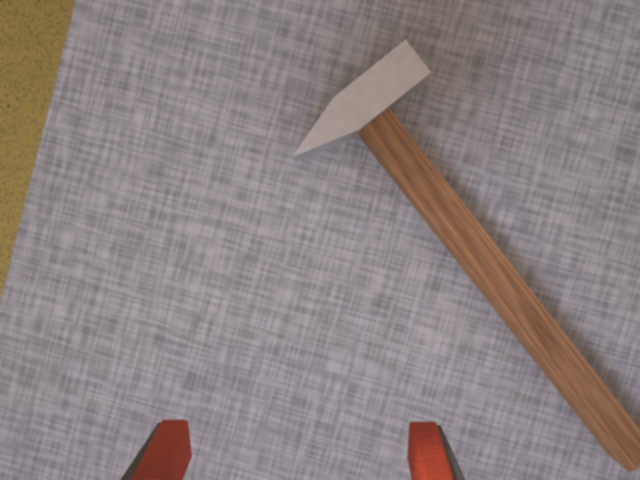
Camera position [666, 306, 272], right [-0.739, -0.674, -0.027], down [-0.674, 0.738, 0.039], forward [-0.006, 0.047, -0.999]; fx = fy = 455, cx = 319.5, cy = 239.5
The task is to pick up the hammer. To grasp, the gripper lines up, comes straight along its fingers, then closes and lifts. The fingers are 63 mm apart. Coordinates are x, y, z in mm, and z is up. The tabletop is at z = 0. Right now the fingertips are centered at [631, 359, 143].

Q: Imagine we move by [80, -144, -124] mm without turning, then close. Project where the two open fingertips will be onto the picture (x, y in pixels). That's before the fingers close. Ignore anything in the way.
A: [327, 43] and [443, 42]

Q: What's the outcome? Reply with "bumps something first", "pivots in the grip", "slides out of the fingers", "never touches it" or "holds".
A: slides out of the fingers

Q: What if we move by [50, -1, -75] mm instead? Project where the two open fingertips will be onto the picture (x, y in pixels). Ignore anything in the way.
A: [162, 284] and [301, 284]

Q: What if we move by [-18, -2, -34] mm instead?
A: [259, 424] and [432, 426]

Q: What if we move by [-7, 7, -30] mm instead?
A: [219, 426] and [396, 428]

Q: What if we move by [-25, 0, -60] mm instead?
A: [279, 411] and [429, 412]

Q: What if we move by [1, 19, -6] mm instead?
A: [151, 472] and [358, 474]
